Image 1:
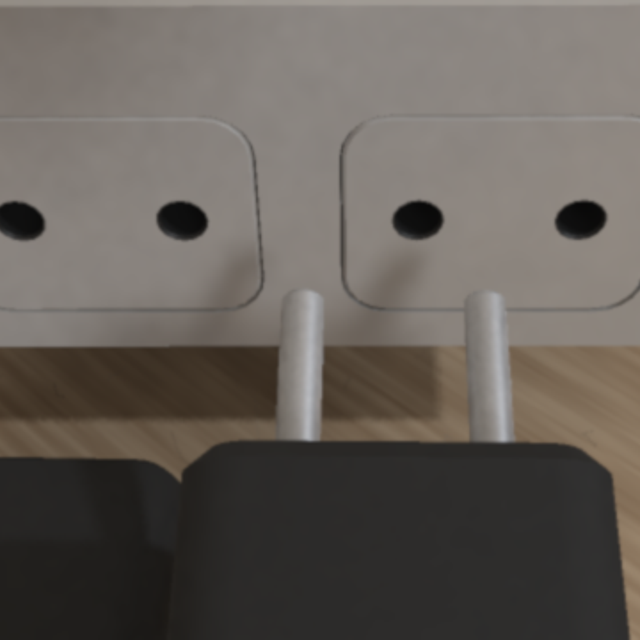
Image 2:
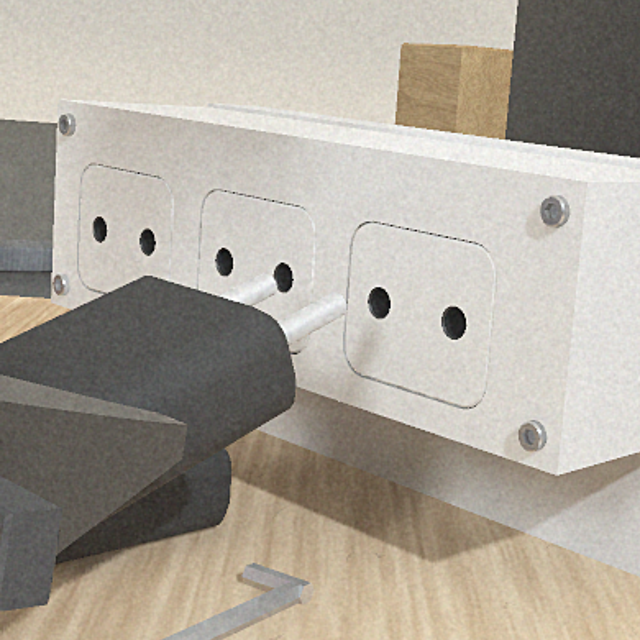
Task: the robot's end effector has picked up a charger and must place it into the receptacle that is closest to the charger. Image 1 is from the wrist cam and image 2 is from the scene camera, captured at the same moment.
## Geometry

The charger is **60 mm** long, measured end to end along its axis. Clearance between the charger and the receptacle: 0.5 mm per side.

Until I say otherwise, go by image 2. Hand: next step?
Swing the charger's rear end 19° toward the top of the picture and 6° nearer to the camera, pivoting on its tip. Move the charger 6 mm toward the bottom of the picture and 12 mm nearer to the camera. Then guide it straight in.

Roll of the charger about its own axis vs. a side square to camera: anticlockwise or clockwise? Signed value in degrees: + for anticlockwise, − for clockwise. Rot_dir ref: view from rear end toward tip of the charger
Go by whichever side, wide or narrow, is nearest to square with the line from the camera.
-28
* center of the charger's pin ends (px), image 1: (393, 296)
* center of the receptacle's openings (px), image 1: (499, 220)
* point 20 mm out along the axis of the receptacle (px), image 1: (518, 344)
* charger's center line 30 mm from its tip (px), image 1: (396, 591)
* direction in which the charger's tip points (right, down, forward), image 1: [0.01, -0.86, 0.51]
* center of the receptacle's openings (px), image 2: (415, 312)
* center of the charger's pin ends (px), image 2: (304, 292)
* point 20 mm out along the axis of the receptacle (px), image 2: (332, 322)
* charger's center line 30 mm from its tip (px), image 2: (165, 366)
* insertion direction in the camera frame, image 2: [0.64, -0.07, 0.77]
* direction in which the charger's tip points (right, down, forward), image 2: [0.64, -0.40, 0.66]
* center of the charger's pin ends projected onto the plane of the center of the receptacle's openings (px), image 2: (367, 287)
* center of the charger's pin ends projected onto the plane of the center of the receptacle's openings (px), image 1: (390, 204)
